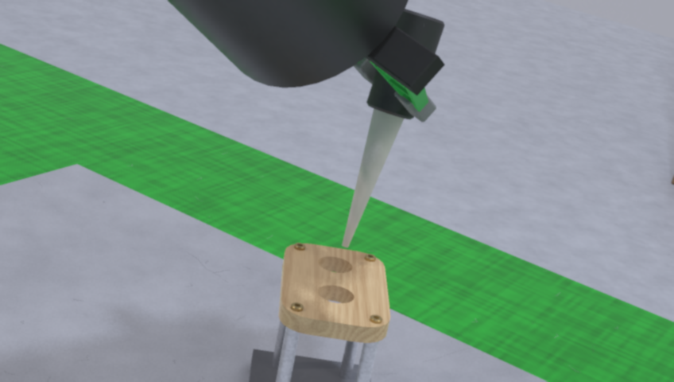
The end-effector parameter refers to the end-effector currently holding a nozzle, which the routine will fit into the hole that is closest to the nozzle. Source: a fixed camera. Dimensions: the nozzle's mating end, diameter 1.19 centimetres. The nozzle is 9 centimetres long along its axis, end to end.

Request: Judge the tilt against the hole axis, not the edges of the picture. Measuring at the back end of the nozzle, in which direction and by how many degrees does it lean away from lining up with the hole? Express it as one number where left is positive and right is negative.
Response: -7°
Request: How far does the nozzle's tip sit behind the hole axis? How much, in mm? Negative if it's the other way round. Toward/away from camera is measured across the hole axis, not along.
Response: 2.2
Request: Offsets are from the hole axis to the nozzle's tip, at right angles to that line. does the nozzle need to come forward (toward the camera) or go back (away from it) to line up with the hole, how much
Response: forward, 2.2 mm
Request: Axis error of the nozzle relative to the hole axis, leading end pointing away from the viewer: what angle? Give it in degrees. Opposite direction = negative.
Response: -13
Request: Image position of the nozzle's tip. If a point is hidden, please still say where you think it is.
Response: (345, 246)
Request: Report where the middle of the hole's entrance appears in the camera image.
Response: (335, 264)
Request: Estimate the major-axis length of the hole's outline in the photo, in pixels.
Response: 35
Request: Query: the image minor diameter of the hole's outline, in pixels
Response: 15
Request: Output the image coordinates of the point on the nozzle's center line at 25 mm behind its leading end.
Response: (365, 183)
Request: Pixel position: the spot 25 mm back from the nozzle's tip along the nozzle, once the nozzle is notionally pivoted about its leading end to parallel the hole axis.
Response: (357, 185)
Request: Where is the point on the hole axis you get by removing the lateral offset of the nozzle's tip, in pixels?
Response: (338, 247)
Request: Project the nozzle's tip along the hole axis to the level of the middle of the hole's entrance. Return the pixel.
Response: (341, 263)
